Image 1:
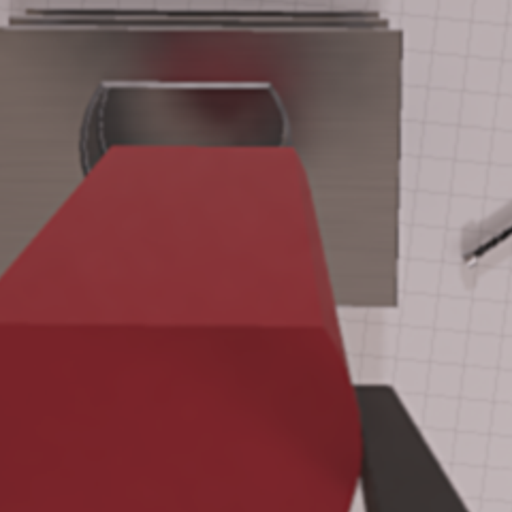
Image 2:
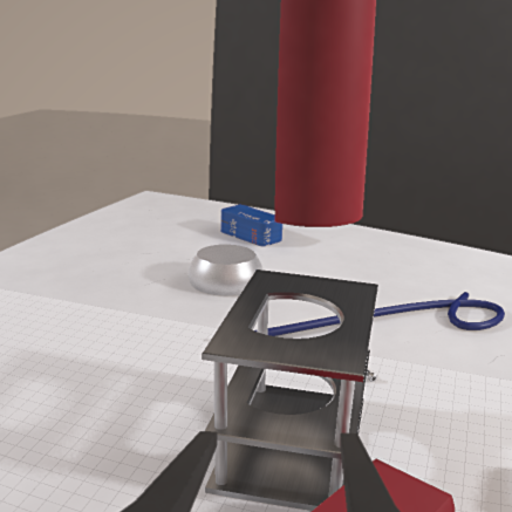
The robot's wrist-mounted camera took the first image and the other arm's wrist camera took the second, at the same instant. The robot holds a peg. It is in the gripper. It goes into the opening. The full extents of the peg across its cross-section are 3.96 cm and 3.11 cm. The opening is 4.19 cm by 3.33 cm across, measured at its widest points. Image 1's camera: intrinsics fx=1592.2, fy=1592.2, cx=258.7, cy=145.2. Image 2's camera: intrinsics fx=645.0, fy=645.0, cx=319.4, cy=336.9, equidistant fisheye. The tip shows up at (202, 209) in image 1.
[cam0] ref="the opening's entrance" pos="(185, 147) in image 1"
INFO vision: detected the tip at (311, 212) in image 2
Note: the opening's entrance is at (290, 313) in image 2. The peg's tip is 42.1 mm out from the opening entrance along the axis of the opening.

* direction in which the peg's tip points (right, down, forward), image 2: [-0.04, 0.89, 0.46]
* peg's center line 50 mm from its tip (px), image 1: (189, 259)
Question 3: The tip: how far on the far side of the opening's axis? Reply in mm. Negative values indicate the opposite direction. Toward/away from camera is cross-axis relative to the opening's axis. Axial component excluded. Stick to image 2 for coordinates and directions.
4.0
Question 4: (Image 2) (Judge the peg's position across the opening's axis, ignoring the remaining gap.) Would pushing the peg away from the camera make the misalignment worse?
Yes
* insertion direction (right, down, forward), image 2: [-0.08, 0.89, 0.45]
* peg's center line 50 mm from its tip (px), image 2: (317, 83)
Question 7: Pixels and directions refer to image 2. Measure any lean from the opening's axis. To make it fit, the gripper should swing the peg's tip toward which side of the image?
Left
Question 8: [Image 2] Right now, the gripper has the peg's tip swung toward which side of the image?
Right
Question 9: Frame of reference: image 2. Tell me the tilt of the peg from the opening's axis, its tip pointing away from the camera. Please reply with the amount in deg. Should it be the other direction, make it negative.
0.1
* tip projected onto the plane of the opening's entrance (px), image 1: (209, 172)
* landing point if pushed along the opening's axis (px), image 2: (304, 310)
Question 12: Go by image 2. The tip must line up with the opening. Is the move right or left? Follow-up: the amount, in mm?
left, 5.7 mm
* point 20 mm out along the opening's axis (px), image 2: (293, 267)
